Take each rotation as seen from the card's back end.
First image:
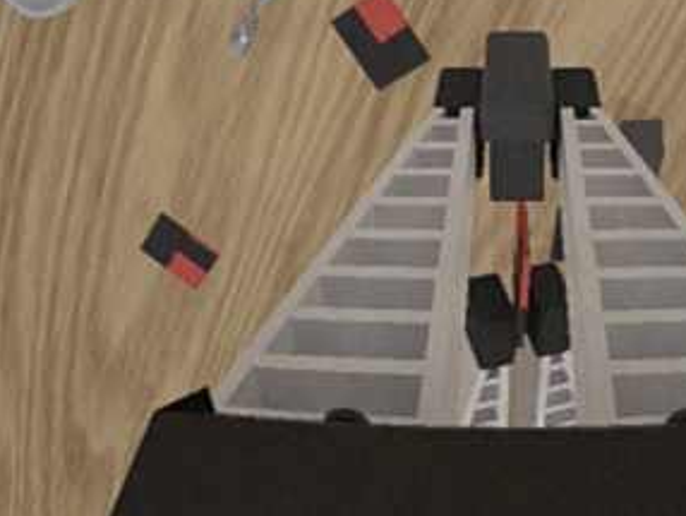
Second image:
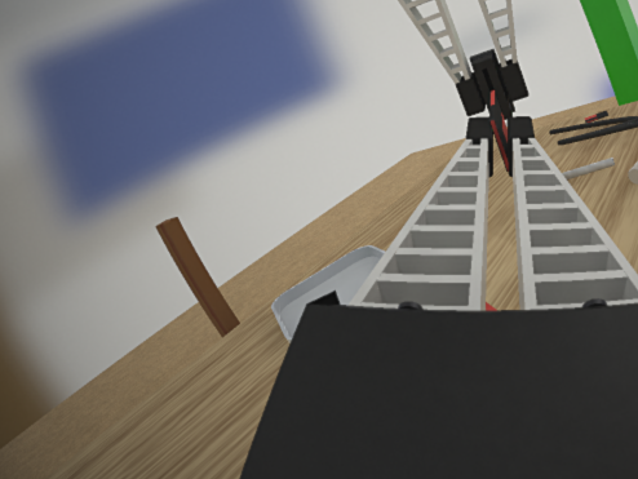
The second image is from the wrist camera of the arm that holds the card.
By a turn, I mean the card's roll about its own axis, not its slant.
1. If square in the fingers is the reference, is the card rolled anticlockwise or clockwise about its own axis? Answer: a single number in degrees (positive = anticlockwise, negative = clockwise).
16
